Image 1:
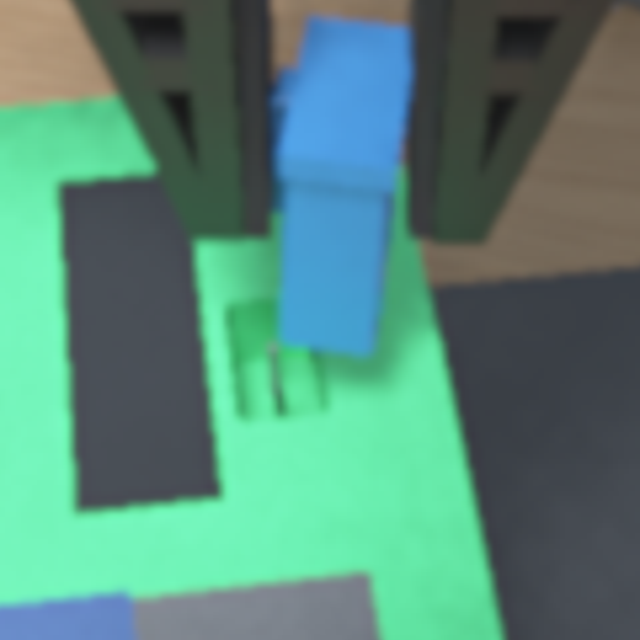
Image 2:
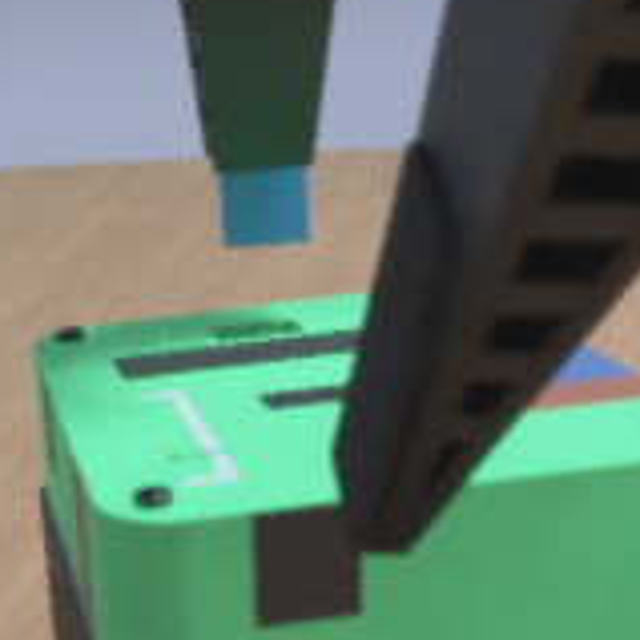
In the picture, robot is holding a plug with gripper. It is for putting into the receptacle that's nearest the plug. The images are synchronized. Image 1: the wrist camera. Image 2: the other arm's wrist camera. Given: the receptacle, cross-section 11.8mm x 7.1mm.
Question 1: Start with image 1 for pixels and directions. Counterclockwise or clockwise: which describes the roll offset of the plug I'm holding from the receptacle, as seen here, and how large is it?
Clockwise, 15°.
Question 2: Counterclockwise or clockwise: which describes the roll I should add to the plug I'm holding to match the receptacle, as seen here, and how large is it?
Counterclockwise, 15°.
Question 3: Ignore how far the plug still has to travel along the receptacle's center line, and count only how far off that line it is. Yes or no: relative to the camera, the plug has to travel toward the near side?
No
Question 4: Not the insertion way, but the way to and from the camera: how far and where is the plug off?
2.3 mm too close to the camera
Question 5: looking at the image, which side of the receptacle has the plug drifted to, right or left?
right
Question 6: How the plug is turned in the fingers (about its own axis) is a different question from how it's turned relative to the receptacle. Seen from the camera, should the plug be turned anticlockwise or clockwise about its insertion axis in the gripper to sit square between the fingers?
Anticlockwise
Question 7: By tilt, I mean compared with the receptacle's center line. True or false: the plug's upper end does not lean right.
false
